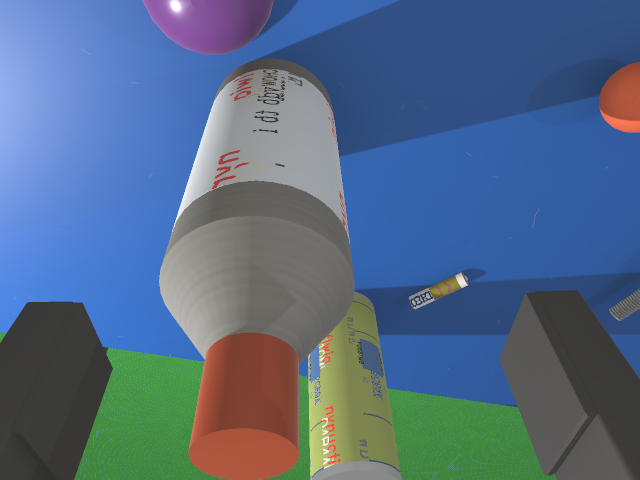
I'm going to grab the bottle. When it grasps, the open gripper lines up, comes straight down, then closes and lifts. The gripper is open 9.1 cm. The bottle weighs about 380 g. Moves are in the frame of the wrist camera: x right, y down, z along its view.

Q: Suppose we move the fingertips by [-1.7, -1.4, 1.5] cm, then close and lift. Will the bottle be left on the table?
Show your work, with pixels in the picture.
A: Open fingertips: [60, 269] and [421, 262]
Their height above the table: 16.2 cm
Way in: clear.
Between the pads: nothing. They close 1.3 cm to the side of it.
Answer: Yes
